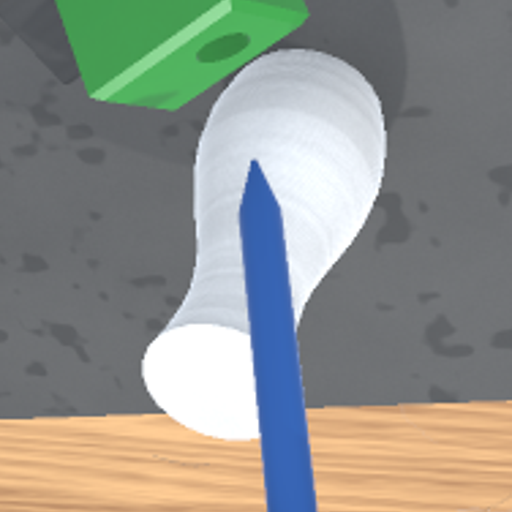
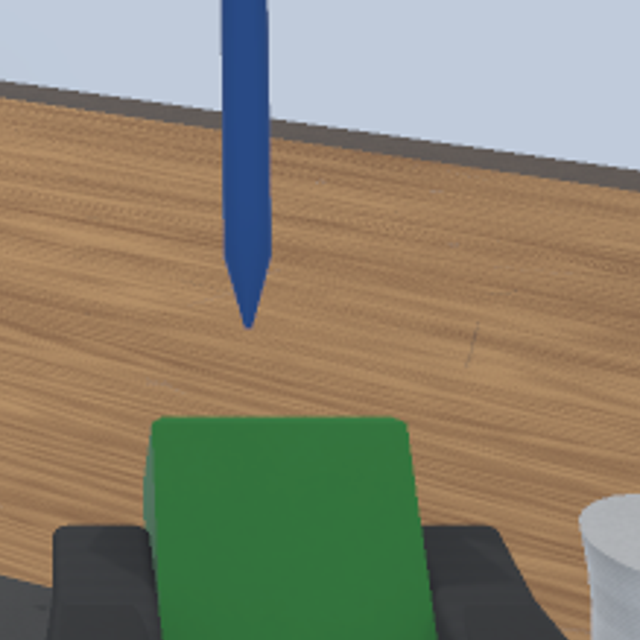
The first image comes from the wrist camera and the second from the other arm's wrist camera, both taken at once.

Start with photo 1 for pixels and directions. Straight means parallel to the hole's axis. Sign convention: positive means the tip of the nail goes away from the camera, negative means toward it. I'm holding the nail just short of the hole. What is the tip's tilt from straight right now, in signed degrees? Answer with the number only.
18
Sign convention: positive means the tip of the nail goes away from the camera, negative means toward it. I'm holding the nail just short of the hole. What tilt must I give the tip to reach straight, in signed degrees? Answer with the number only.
-18
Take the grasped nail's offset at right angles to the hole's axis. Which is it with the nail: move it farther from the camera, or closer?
Move it closer to the camera, 2.8 mm.
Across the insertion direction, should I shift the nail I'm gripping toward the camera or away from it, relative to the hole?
I should shift it toward the camera.
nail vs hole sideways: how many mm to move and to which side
1.2 mm, right
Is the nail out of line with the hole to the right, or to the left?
left
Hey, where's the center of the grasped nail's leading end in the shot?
[254, 160]
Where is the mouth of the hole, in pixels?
[223, 48]
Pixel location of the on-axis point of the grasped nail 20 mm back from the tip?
[273, 340]
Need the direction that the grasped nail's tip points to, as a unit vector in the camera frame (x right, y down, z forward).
[0.00, -0.80, 0.61]
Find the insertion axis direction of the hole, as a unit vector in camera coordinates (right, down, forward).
[-0.29, -0.88, 0.38]
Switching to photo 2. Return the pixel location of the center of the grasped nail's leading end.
[248, 328]
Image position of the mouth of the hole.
[230, 444]
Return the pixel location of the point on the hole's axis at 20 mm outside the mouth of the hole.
[215, 228]
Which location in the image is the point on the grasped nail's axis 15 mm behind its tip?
[246, 155]
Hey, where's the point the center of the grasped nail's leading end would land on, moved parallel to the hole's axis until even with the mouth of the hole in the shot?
[258, 453]
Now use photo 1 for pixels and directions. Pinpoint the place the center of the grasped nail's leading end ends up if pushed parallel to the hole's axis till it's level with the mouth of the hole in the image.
[216, 62]
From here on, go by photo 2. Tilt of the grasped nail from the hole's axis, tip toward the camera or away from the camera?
Away
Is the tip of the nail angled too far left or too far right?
Too far left
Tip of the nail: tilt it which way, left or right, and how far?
4° to the right
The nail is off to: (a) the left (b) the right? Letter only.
b
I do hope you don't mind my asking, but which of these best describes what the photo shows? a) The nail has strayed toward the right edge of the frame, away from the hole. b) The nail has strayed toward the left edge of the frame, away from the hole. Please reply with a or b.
a
